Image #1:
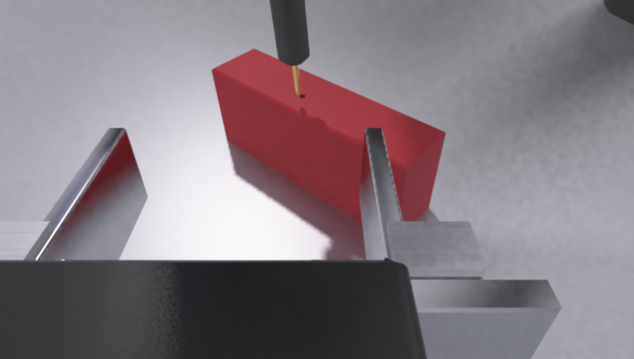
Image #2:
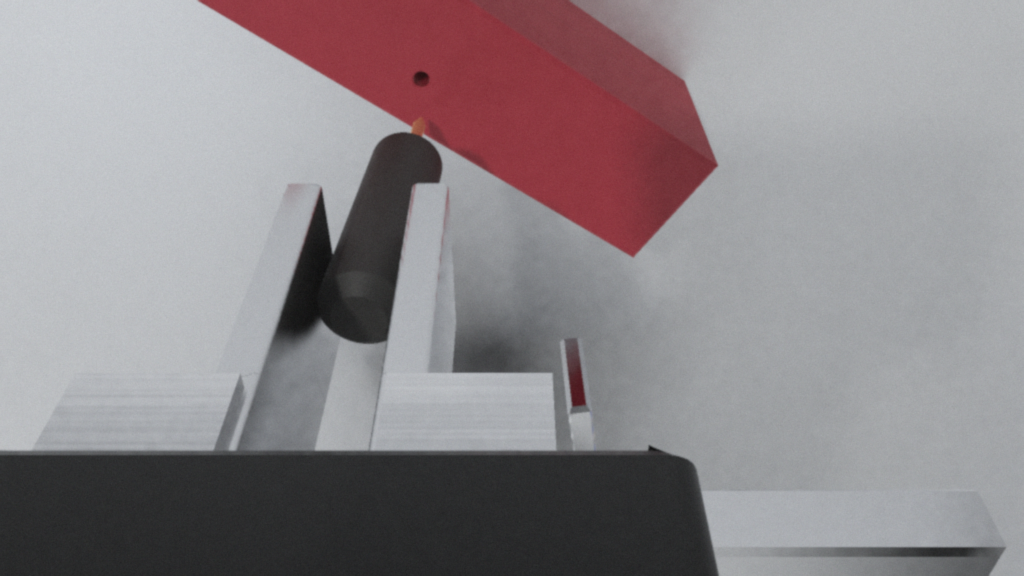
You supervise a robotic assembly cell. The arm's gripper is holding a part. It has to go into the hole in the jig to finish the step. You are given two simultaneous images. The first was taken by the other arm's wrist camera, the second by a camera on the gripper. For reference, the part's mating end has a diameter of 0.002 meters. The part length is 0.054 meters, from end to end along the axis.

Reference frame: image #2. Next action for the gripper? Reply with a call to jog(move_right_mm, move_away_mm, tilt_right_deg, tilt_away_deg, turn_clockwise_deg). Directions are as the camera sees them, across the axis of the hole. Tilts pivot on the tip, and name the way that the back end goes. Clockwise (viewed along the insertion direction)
jog(-1.2, -5.3, 3, 0, 0)
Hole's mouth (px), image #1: (301,96)
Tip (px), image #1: (299,97)
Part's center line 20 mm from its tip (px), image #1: (292,44)
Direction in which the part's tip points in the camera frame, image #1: [0.08, 0.73, 0.68]
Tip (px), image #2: (421,117)
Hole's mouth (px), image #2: (421,79)
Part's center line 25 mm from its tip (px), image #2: (397,194)
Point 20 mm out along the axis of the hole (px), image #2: (409,135)
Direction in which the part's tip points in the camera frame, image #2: [0.05, -0.59, 0.81]
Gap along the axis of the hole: 3 mm
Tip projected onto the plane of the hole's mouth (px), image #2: (423,110)
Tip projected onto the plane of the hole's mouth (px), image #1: (299,104)
